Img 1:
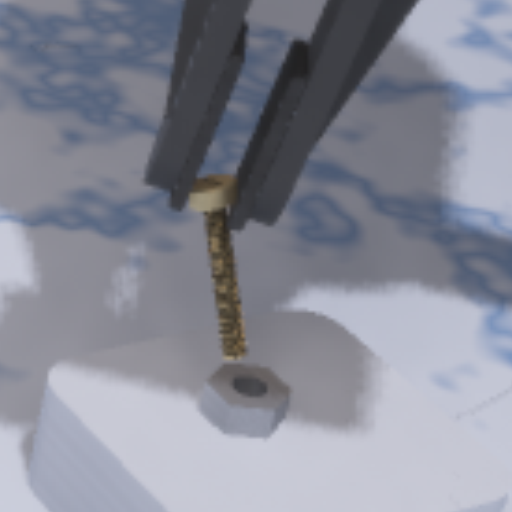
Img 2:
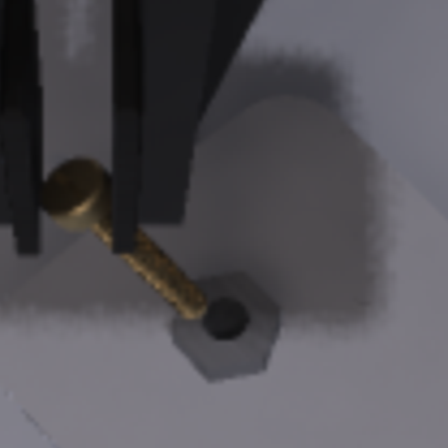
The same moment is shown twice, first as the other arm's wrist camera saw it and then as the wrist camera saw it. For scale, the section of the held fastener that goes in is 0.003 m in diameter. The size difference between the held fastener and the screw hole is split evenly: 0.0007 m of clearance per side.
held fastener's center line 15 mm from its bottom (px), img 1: [219, 238]
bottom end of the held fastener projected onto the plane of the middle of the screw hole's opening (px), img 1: [227, 381]
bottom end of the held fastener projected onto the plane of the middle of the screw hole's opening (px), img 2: [196, 319]
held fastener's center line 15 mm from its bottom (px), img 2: [113, 227]

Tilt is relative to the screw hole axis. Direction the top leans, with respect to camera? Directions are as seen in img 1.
Away from the camera.

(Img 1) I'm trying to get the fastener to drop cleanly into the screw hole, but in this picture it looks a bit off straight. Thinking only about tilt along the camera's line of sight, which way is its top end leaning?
Away from the camera
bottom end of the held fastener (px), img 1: [235, 355]
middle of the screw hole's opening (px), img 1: [249, 386]
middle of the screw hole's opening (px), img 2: [225, 319]

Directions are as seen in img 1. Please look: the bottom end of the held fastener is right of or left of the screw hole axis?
left

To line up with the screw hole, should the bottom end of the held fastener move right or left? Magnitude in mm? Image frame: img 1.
2.6 mm right
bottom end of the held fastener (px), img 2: [193, 305]
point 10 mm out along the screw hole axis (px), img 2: [218, 280]

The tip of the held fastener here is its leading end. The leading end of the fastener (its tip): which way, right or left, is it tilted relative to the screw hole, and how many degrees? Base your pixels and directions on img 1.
Right, 20.9°

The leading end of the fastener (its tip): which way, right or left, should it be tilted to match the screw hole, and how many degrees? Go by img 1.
Left, 20.9°
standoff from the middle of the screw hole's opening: 3.8 mm
